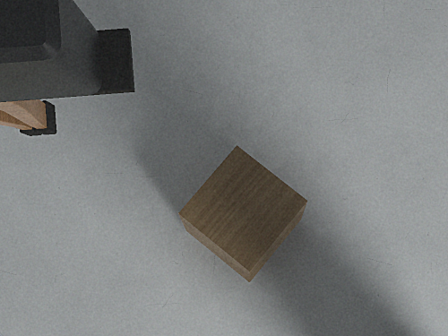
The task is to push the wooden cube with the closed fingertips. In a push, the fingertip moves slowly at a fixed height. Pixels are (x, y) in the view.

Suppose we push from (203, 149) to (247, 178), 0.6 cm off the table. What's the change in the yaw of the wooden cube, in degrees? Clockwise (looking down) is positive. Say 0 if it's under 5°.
32
